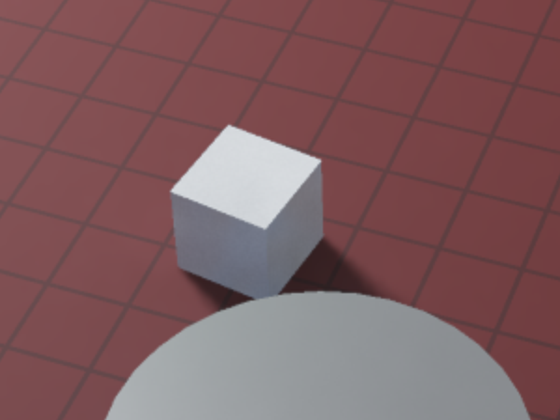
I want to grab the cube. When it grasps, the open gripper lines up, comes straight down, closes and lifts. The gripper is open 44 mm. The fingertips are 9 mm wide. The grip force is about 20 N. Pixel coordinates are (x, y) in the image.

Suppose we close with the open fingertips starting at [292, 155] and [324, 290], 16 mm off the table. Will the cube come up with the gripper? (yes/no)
no
